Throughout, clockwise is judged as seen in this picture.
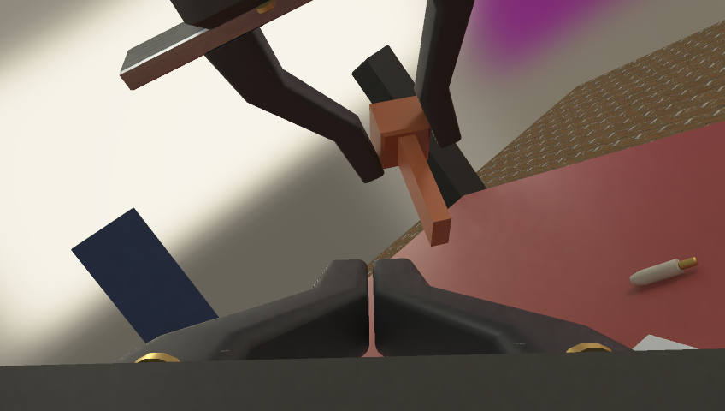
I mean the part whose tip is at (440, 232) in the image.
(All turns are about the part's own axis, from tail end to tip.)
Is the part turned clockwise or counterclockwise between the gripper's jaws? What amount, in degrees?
Clockwise, 19°
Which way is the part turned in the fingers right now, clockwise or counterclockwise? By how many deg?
Clockwise, 19°
